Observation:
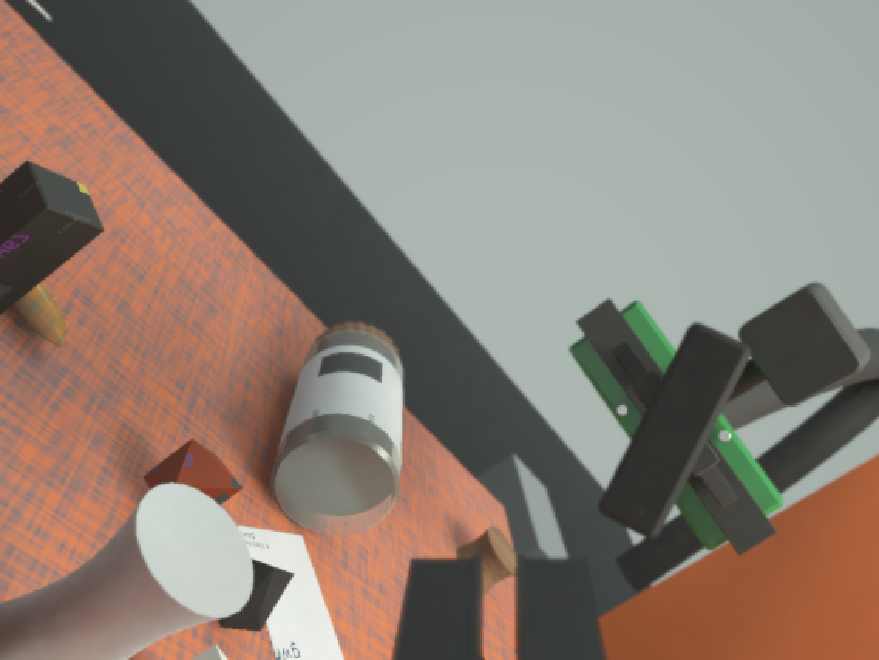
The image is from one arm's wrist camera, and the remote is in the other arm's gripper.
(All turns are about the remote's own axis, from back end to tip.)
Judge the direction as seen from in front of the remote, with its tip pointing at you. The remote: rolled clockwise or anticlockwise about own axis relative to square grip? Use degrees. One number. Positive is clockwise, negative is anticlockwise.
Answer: -29

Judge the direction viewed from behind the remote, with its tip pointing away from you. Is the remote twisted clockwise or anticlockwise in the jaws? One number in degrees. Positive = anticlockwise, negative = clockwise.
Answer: -29
